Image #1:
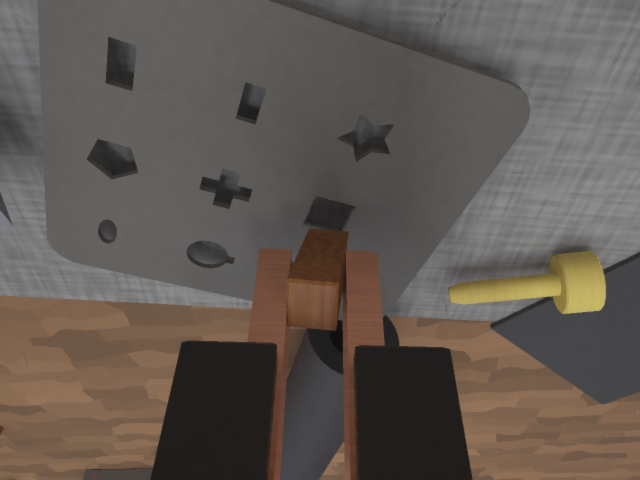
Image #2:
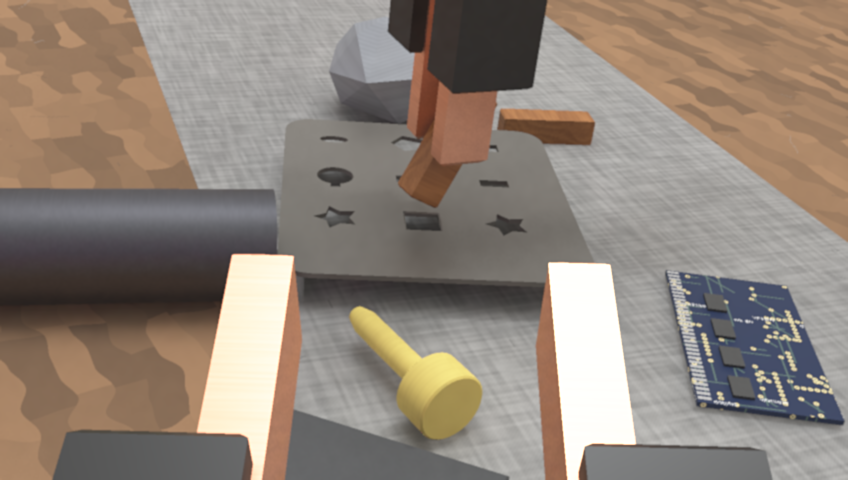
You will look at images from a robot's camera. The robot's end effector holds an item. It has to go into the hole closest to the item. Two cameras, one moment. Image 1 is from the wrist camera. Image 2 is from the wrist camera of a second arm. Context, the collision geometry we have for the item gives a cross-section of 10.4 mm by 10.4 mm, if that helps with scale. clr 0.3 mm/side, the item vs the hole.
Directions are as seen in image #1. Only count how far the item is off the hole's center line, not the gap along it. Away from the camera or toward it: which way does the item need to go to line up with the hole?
toward

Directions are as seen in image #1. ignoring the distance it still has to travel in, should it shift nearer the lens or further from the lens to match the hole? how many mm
nearer the lens, 3.1 mm

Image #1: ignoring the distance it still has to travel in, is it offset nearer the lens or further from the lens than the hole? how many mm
further from the lens, 3.1 mm

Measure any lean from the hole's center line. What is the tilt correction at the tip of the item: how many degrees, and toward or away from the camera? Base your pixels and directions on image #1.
29° toward the camera

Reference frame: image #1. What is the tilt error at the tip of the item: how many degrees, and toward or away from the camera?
29° away from the camera

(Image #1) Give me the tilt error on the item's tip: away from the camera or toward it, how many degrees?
Away from the camera, 29°

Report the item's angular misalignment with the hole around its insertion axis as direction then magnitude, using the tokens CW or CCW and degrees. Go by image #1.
CCW 18

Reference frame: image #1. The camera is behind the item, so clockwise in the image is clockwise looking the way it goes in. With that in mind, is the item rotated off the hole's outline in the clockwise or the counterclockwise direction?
It's rotated off in the counterclockwise direction.

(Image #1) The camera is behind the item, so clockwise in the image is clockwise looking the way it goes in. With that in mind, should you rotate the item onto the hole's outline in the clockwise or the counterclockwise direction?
Rotate it in the clockwise direction.

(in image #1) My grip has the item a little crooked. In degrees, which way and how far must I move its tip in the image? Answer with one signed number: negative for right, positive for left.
5°
